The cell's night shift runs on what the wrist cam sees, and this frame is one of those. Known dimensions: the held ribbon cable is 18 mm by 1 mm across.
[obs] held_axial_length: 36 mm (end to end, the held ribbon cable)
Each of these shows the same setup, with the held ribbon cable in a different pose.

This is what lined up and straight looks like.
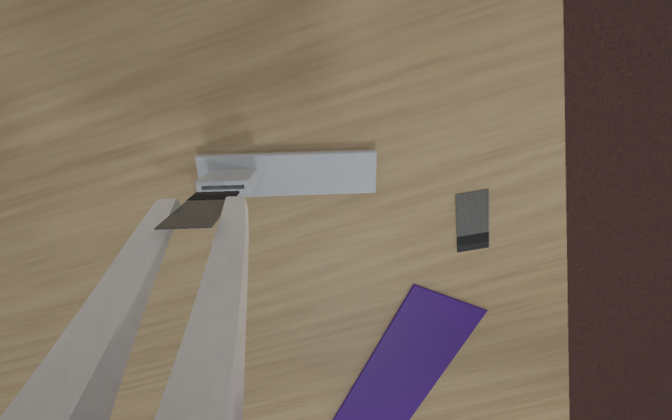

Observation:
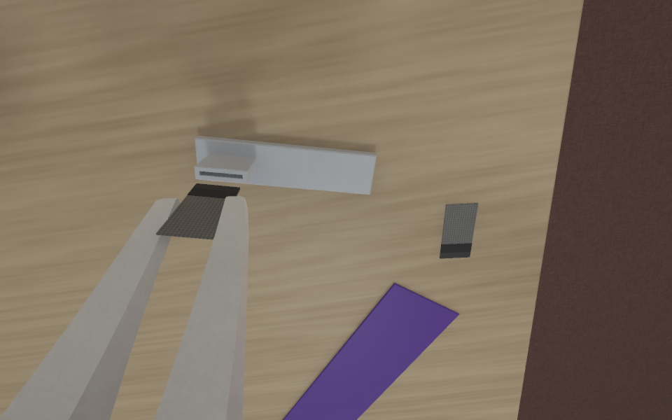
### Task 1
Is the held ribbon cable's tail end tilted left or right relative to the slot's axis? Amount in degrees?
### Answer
Left, 1°

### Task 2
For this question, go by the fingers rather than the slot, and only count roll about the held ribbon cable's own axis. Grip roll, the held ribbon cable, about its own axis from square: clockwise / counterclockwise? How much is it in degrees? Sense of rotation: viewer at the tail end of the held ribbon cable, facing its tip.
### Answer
Clockwise, 7°

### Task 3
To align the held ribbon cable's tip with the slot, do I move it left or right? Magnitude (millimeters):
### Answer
Left, 1.6 mm
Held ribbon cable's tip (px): (218,186)
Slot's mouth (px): (221,175)

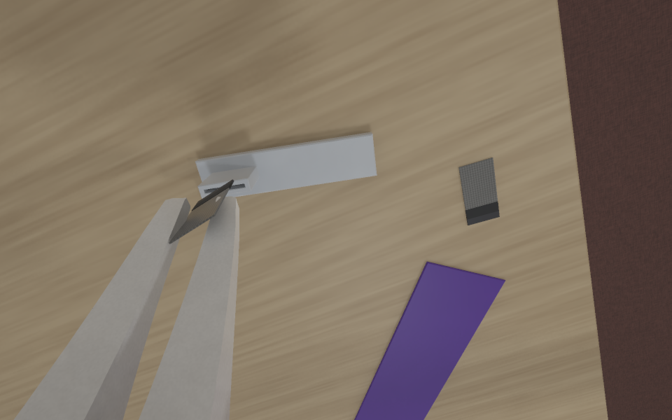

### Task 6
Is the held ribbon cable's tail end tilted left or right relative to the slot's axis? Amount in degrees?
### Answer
Right, 5°

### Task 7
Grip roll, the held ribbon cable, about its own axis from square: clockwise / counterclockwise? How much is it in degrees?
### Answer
Counterclockwise, 30°

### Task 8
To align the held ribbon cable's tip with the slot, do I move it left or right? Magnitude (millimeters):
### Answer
Right, 0.3 mm
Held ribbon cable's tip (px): (216,191)
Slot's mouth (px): (224,188)

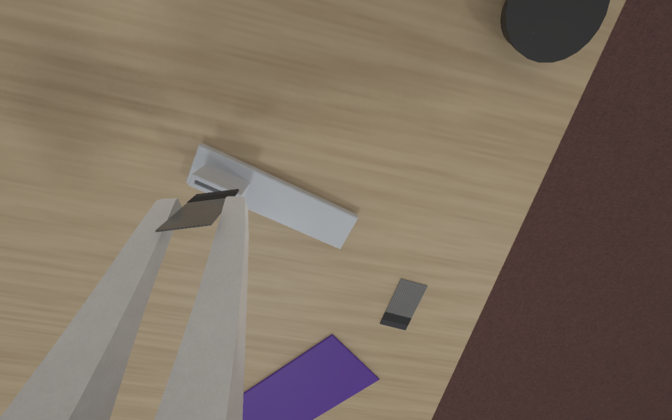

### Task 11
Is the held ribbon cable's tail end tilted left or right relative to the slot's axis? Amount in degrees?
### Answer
0°

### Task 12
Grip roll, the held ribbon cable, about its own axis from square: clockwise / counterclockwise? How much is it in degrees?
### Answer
Counterclockwise, 6°

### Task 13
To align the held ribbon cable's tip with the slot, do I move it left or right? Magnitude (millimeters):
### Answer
Left, 5.0 mm
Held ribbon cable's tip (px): (217,192)
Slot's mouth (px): (214,190)

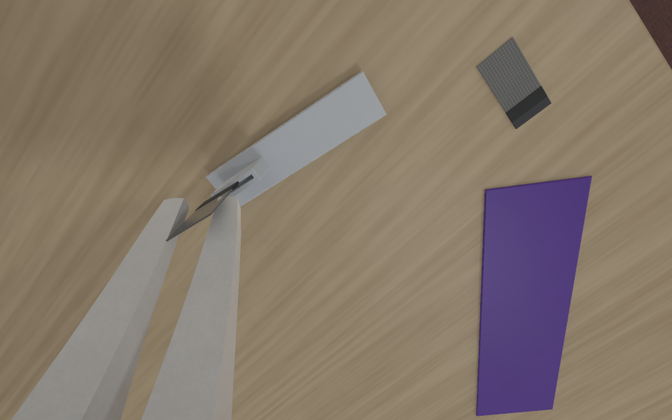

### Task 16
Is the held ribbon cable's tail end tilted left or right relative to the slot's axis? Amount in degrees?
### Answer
Right, 2°

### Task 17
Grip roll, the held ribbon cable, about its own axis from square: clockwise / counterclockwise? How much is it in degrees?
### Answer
Counterclockwise, 29°

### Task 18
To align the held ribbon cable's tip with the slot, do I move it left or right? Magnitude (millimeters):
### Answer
Right, 5.0 mm
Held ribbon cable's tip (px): (221,192)
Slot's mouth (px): (235,187)

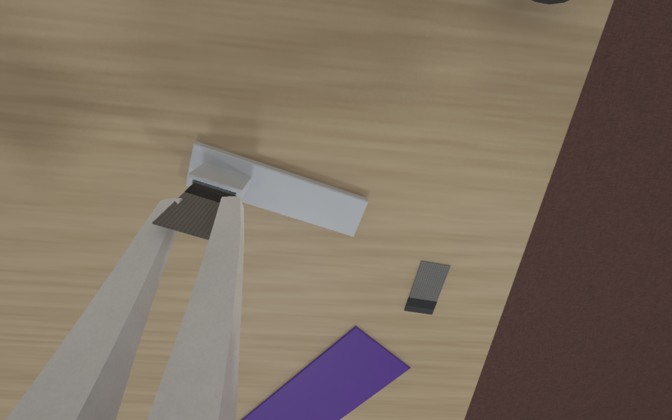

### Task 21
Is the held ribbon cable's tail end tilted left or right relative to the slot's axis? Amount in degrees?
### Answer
0°

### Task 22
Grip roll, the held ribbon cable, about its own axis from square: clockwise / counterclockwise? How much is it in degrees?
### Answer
Clockwise, 22°

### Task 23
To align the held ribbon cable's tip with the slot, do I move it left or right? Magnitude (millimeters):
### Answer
Left, 2.0 mm
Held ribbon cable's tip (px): (215,190)
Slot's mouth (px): (213,188)

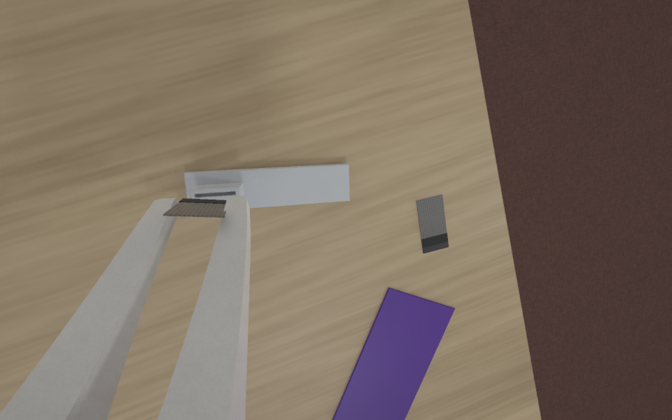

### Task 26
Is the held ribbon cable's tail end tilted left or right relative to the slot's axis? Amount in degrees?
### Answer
Right, 5°

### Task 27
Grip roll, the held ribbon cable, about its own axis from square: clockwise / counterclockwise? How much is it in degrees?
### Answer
Clockwise, 7°

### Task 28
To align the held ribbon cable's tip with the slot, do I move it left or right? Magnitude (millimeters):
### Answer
Right, 0.2 mm
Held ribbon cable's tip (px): (206,200)
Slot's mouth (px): (215,194)

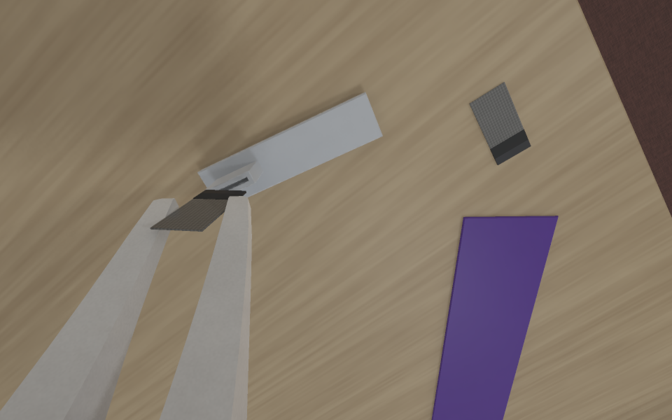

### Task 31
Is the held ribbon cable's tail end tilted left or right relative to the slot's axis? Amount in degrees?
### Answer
Left, 10°

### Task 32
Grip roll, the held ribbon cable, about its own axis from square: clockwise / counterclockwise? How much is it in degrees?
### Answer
0°

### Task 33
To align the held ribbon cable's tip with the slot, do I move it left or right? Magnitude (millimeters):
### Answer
0.0 mm
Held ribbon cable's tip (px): (225,191)
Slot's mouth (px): (228,187)
